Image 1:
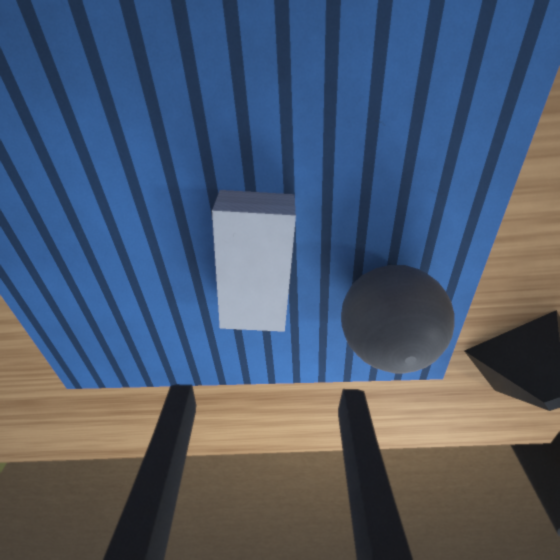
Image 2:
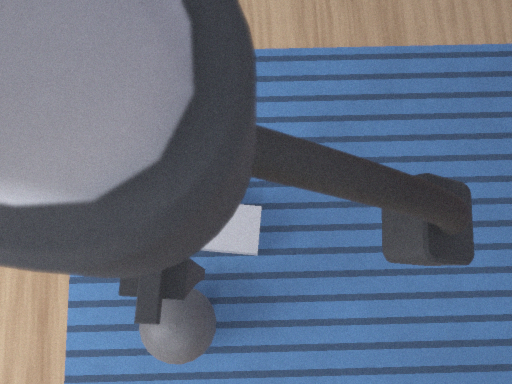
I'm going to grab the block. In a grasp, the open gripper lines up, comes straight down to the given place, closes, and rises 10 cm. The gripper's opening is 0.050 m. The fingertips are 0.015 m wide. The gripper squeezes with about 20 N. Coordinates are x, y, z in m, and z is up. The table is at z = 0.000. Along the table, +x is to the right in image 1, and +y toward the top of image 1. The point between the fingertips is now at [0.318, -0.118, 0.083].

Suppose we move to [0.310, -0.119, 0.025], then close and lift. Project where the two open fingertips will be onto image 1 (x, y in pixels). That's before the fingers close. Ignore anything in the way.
[203, 289] and [307, 292]

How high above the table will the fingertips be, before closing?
0.025 m

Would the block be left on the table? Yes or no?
Yes
